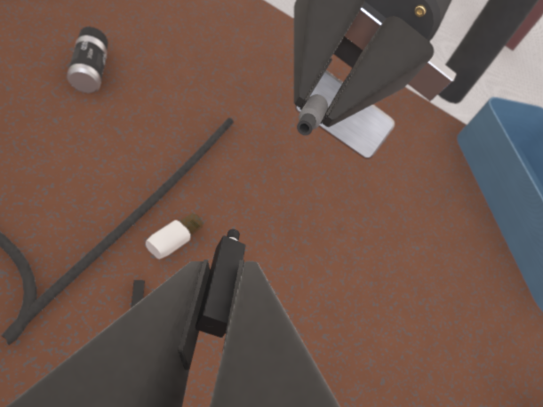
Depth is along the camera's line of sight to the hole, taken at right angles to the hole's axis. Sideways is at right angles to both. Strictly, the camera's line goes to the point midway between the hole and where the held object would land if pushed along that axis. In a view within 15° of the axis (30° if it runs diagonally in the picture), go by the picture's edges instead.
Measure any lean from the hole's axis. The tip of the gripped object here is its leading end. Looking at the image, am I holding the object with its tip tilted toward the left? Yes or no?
Yes
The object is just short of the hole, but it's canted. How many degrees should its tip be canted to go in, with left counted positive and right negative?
-11°
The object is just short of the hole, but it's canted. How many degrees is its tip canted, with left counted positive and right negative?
+11°
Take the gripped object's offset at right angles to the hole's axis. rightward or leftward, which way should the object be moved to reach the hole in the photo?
rightward
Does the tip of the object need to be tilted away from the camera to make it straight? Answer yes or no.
no
